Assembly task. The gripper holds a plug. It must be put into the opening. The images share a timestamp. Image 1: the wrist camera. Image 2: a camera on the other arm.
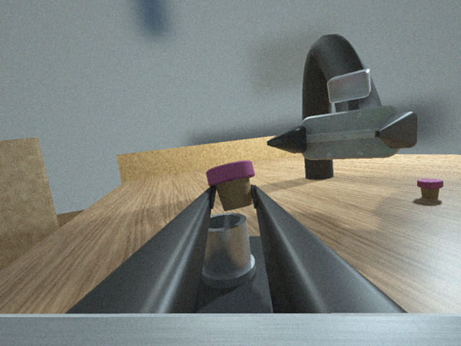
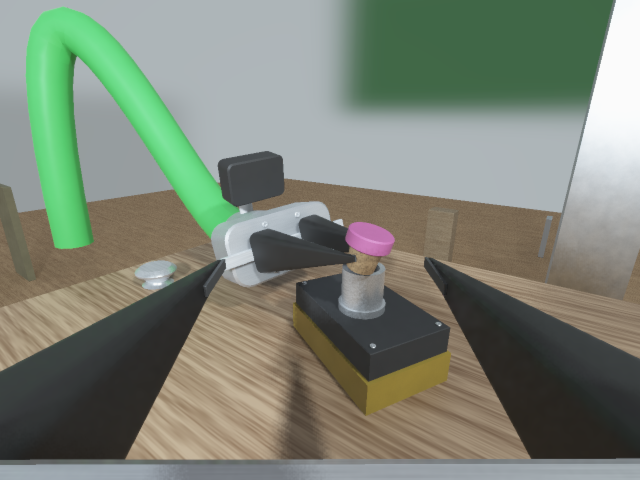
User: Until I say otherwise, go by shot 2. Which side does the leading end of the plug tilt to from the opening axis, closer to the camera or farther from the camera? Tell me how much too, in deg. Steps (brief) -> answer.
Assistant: Leading end at (360, 267)
20 mm back along its center line: (368, 241)
If it were straight, that would be at (361, 239)
The difference has a component of 0.7 px closer to the camera
At about 0.48 px/mm, that's 0.7 / 0.48 = 1.5 mm
Its upper end leans asin(1.5 / 20) = 4° that way, so its leading end points farther from the camera
=> 4° farther

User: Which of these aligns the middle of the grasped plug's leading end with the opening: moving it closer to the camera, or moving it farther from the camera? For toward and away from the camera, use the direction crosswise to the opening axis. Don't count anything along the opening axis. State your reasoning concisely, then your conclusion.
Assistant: Shot 2: leading end at (360, 267), opening at (363, 266)
Shot 1: leading end at (238, 207), opening at (221, 221)
Let g be the gap along the axis, d the offset away from shot 2's camera, and s the offset to the right in shot 2
s ≈ -2.4 mm
In shot 2 it looks -0.5 mm out along the axis: 0.92 g + 0.39 d = -0.5
In shot 1 it looks 11.7 mm across the axis (right is positive): -0.77 d - 0.63 s = 11.7
Solving: g = 5.1 mm, d = -13.2 mm
=> Farther

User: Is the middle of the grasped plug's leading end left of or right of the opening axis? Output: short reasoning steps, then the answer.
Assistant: Leading end at (360, 267), opening at (363, 266)
Gap along the axis ≈ 4.9 mm
Pushed straight in, it lands at (359, 274)
Its miss has a component of 3.5 px left
Scale that way ≈ 1.45 px/mm
Offset = 3.5 / 1.45 = 2.4 mm
=> Left

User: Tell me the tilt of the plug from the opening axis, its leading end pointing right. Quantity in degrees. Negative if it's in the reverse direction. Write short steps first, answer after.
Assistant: Leading end at (360, 267)
20 mm back along its center line: (368, 241)
If it were straight, that would be at (361, 239)
The difference has a component of 7.4 px right
At about 1.55 px/mm, that's 7.4 / 1.55 = 4.8 mm
Its upper end leans asin(4.8 / 20) = 14° that way, so its leading end points left
=> -14
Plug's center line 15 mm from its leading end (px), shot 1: (232, 184)
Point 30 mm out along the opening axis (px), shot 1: (215, 172)
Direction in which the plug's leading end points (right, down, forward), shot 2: [-0.24, 0.88, 0.41]
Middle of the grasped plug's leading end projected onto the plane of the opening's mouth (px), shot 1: (239, 214)
